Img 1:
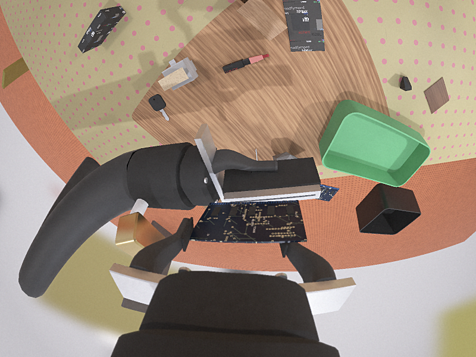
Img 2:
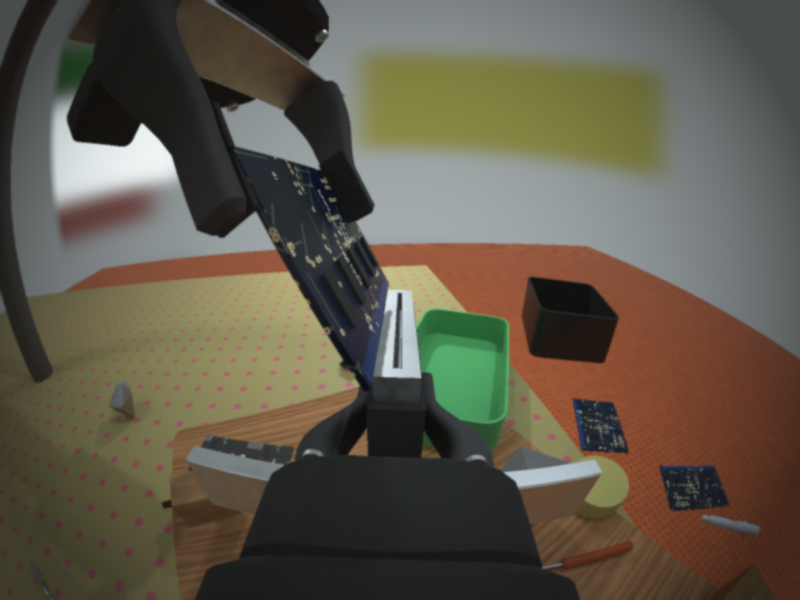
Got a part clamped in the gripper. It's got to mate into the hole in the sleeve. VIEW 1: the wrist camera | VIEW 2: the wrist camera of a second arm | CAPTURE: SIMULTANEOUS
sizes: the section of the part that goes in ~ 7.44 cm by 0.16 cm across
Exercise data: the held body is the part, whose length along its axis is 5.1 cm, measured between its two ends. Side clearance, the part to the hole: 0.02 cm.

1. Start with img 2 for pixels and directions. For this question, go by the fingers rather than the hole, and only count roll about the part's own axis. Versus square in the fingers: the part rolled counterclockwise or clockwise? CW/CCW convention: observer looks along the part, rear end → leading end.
Counterclockwise
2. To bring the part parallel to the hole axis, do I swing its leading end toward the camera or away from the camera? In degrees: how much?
2 deg toward
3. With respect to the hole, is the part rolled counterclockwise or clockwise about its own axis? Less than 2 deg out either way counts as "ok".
ok
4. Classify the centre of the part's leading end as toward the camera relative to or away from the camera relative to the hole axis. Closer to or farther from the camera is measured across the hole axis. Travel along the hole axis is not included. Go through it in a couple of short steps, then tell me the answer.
Img 2: leading end at (381, 318), hole at (399, 318)
Img 1: leading end at (252, 202), hole at (272, 199)
Let g be the gap along the axis, d the offset away from img 2's camera, and s the offset to the right in img 2
s ≈ -5.7 mm
In img 2 it looks -0.3 mm out along the axis: 0.95 g + 0.32 d + 0.01 s = -0.3
In img 1 it looks -16.4 mm across the axis (right is positive): 1.0 d + 0.02 s = -16.4
Solving: g = 5.2 mm, d = -16.3 mm
Answer: Toward
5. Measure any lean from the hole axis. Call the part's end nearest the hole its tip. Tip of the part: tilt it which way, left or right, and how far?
29° to the left
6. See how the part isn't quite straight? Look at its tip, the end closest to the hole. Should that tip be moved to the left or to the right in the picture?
Left
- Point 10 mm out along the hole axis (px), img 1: (273, 209)
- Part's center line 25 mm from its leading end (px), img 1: (249, 219)
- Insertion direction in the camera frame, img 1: [0.04, -0.76, 0.65]
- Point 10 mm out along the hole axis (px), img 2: (400, 290)
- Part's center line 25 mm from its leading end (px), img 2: (339, 243)
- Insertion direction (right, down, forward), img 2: [-0.03, 0.96, 0.26]
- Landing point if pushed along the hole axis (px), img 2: (381, 335)
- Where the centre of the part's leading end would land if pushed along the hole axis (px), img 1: (252, 197)
